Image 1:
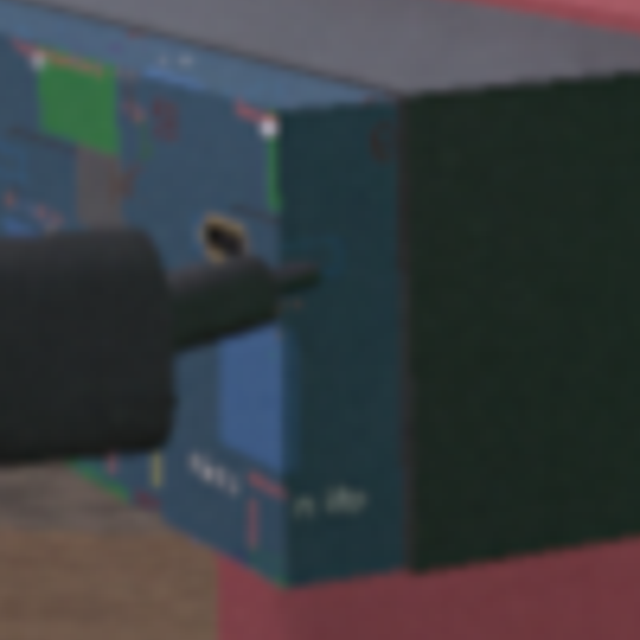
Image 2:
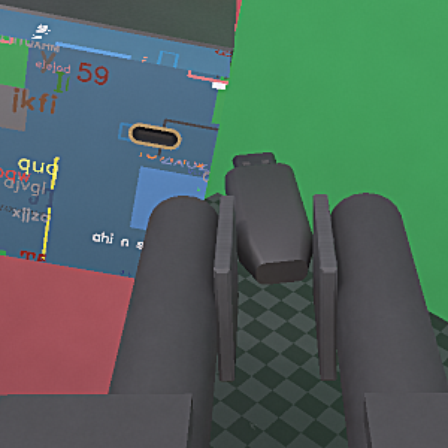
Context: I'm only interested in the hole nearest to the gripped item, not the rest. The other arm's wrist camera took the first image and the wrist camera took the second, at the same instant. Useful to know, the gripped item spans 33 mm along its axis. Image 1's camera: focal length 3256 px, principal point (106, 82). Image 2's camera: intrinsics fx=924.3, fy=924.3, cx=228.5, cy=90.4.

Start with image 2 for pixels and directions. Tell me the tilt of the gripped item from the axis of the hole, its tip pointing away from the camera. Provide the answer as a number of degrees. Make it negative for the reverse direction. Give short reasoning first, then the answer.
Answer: Tip at (253, 158)
30 mm back along its center line: (279, 261)
If it were straight, that would be at (252, 243)
The difference has a component of 17.4 px away from the camera
At about 5.14 px/mm, that's 17.4 / 5.14 = 3.4 mm
Its back end leans asin(3.4 / 30) = 7° that way, so its tip points toward the camera
Final answer: -7

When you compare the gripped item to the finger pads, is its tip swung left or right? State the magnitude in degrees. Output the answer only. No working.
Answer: Left, 9°

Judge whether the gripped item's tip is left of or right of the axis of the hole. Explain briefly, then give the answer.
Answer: Tip at (253, 158), hole at (154, 136)
Gap along the axis ≈ 1.8 mm
Pushed straight in, it lands at (253, 153)
Its miss has a component of 100.0 px right
Scale that way ≈ 5.12 px/mm
Offset = 100.0 / 5.12 = 19.5 mm
Final answer: Right

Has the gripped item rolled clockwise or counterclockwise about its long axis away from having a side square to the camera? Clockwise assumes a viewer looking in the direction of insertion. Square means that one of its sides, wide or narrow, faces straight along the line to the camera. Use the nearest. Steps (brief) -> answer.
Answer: Across its tip, its midline runs from (232, 160) to (274, 156)
Square to the camera, that would run from (232, 163) to (273, 153)
So it's rolled about 10° clockwise
Final answer: Clockwise

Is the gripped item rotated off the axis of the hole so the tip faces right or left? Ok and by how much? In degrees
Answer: Left, 9°

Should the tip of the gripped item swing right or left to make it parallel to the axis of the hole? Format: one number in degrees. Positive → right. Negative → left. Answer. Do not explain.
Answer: 9

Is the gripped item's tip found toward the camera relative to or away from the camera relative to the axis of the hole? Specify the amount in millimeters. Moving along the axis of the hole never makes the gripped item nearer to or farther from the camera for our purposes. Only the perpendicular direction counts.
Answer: Away, 1.4 mm

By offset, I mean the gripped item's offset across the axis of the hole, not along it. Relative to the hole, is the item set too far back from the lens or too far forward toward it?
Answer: Too far back from the lens, 1.4 mm.

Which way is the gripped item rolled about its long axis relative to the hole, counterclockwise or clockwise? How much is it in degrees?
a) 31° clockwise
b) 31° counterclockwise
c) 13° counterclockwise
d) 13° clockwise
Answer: c

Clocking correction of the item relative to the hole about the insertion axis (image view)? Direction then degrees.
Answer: CW 13 deg
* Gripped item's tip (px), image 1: (298, 275)
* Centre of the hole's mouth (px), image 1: (224, 241)
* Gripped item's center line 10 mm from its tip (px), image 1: (214, 300)
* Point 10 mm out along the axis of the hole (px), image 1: (135, 251)
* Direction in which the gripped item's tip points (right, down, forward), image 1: [0.82, -0.20, 0.53]
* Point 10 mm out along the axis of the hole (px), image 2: (149, 160)
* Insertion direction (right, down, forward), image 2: [0.03, -0.40, 0.92]
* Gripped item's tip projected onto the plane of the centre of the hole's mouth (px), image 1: (314, 273)
